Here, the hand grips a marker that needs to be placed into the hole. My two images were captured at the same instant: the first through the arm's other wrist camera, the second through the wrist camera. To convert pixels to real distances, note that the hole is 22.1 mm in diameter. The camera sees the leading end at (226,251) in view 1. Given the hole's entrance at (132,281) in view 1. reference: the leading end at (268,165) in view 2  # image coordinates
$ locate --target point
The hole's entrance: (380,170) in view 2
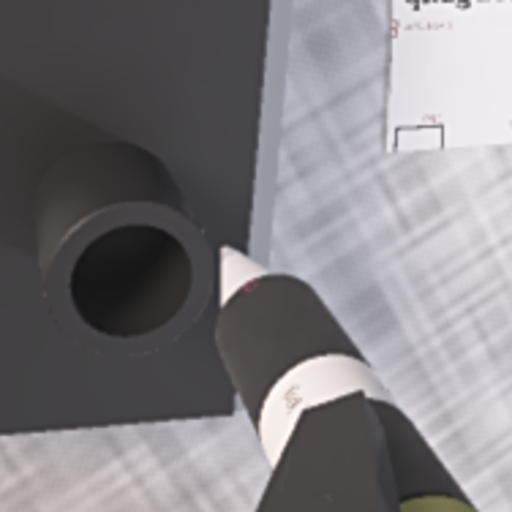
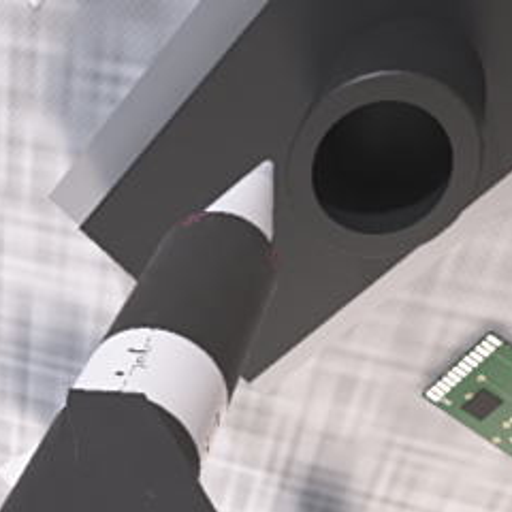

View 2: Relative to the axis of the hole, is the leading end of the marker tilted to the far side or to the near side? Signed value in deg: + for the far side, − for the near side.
-3.9
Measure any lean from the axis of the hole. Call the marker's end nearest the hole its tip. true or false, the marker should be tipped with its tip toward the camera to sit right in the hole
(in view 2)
false
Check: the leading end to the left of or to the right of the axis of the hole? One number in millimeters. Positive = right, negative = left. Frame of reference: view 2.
-17.2
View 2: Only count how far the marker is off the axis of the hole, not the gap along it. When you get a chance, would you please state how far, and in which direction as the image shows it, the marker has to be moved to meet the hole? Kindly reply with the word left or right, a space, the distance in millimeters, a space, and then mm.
right 17.2 mm
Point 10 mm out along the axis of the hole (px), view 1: (140,304)
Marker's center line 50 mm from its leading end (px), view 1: (296,368)
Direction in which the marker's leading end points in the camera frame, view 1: [-0.32, -0.16, 0.93]
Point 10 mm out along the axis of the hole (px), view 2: (374,192)
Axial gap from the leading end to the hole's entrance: 8.6 mm
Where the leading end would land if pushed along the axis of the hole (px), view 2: (277,148)
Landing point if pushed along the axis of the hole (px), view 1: (215,233)
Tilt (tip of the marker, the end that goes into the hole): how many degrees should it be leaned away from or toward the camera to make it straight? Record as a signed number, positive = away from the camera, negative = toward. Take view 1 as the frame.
-3.9°
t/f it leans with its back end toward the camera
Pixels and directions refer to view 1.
true
